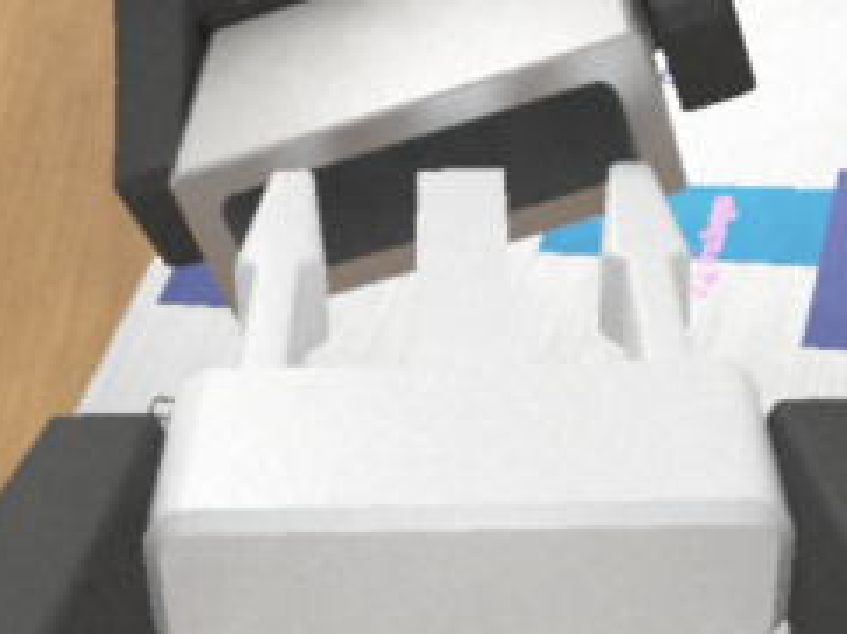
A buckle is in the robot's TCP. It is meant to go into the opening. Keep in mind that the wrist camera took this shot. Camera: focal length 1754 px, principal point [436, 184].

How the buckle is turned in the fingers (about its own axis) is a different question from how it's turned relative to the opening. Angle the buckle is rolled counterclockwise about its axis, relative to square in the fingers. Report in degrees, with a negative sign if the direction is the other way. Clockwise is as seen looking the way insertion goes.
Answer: 0.0

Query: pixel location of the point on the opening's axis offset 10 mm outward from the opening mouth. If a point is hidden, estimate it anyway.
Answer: [428, 251]

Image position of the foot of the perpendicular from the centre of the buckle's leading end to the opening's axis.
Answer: [428, 219]

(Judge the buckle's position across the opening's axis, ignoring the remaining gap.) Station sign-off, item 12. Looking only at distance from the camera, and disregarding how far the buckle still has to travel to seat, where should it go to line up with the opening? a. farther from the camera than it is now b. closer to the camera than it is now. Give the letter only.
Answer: a

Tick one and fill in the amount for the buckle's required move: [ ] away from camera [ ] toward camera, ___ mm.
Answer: Away from camera, 1 mm

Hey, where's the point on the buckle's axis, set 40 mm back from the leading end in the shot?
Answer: [468, 565]

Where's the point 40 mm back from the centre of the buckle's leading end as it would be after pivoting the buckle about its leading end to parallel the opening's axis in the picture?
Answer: [469, 565]

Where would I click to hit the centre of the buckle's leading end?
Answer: [461, 211]

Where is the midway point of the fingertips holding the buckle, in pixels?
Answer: [466, 487]

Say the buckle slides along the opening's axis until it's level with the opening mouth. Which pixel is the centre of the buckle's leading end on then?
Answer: [461, 178]

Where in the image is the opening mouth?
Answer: [428, 185]

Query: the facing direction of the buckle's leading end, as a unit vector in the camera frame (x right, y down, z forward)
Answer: [0.00, -0.48, 0.87]

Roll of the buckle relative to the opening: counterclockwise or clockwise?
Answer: clockwise

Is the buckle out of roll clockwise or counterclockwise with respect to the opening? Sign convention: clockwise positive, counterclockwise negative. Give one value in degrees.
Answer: 17.7
